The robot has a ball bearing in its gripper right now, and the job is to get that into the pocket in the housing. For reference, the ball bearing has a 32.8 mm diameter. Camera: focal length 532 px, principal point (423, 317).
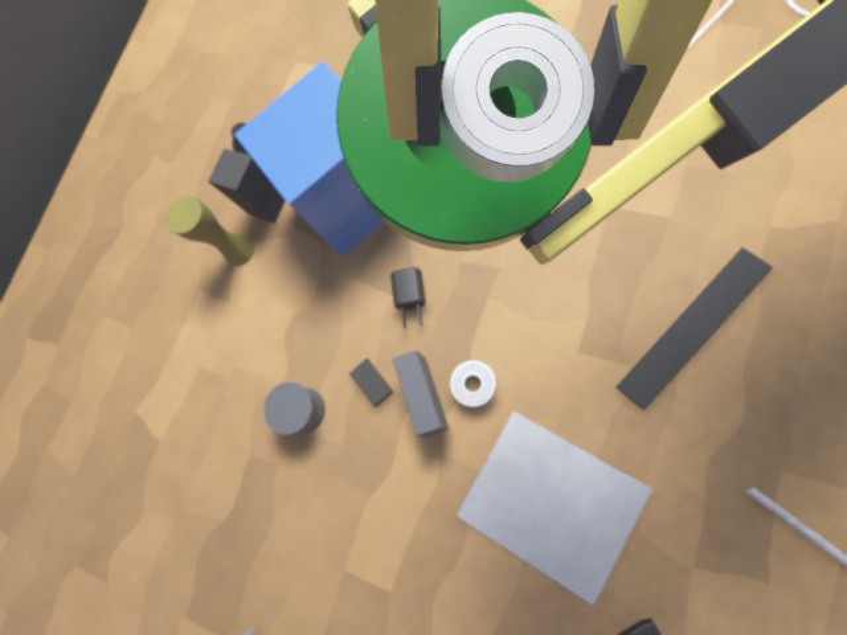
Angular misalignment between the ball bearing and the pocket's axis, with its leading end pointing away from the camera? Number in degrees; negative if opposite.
-0.5
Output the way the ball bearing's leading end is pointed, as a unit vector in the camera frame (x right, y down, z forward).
[-0.02, 0.01, 1.00]
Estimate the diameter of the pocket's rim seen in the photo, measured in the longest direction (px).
117 px
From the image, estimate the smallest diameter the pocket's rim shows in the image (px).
115 px
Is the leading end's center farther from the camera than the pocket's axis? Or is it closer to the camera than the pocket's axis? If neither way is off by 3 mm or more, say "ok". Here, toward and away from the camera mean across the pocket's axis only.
closer
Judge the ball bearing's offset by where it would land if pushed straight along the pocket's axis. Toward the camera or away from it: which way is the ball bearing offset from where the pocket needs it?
Toward
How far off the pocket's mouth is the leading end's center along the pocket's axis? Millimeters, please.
25 mm
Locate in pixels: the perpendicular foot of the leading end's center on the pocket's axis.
(463, 75)
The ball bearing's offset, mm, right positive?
12 mm
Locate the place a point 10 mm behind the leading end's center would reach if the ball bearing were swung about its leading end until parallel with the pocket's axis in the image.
(514, 94)
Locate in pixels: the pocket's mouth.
(458, 116)
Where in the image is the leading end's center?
(507, 112)
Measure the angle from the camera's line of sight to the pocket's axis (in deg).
21.1°
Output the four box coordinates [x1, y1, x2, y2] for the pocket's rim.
[399, 58, 516, 174]
